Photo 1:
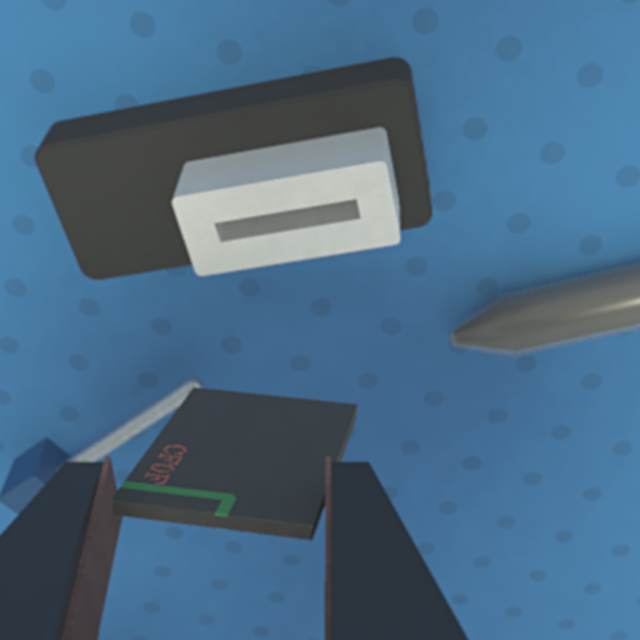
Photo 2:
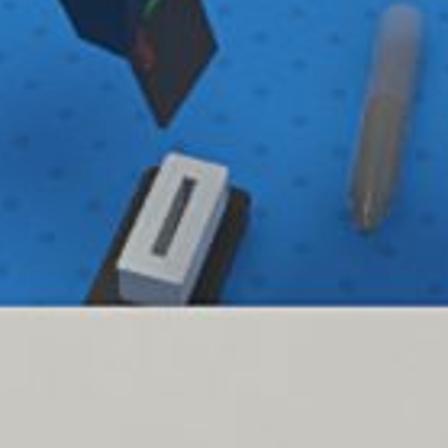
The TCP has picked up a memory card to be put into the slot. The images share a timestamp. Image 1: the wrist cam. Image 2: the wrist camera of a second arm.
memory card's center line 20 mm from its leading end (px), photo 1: (237, 469)
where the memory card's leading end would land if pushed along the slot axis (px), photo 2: (188, 217)
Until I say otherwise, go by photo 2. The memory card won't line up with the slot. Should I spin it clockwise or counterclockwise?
Spin it 12° counterclockwise.
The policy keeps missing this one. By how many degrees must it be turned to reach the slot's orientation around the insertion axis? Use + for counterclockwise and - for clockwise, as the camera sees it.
12°
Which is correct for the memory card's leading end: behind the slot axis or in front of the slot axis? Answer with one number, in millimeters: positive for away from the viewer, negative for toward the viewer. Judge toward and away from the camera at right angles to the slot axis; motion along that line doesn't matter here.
-0.6
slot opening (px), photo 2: (174, 215)
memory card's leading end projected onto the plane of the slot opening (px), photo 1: (294, 236)
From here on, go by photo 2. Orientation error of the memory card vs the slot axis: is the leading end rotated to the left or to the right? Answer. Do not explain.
right
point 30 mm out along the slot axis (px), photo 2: (174, 137)
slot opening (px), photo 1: (287, 221)
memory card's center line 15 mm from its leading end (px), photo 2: (170, 41)
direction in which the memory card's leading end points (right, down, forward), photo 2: [0.30, 0.57, 0.77]
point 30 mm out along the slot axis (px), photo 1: (274, 316)
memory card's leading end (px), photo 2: (189, 88)
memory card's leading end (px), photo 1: (274, 401)
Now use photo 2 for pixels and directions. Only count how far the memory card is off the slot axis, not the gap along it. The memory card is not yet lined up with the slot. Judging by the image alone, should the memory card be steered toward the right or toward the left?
Toward the left
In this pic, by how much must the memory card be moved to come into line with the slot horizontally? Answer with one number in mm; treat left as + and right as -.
+3.4 mm
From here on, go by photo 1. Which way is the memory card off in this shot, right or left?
It's off to the right.
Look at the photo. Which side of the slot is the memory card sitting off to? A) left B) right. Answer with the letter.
B
